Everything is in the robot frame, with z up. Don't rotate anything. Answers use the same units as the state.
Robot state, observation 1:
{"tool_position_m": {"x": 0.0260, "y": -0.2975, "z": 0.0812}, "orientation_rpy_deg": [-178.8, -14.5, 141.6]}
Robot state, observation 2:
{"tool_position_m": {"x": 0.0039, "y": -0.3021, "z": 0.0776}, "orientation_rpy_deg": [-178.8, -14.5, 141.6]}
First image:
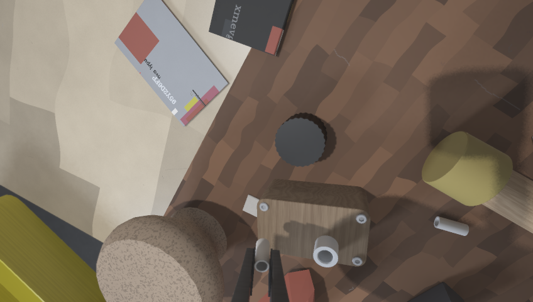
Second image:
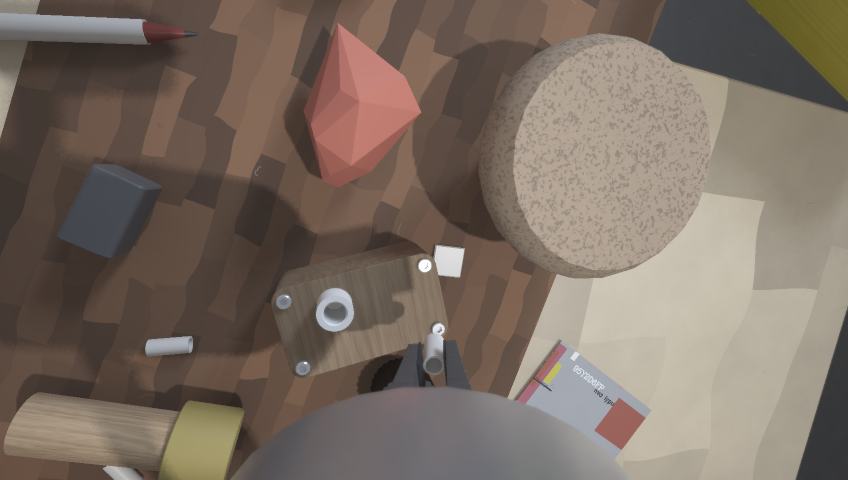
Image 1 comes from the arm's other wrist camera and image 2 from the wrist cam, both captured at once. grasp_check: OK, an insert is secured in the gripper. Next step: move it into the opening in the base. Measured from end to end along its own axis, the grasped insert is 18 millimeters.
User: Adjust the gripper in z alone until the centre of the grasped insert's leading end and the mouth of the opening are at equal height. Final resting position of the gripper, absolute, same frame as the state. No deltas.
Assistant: {"x": 0.0039, "y": -0.3021, "z": 0.0597}

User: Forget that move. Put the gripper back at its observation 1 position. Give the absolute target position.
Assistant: {"x": 0.0260, "y": -0.2975, "z": 0.0812}

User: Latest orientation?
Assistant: [-178.8, -14.5, 141.6]
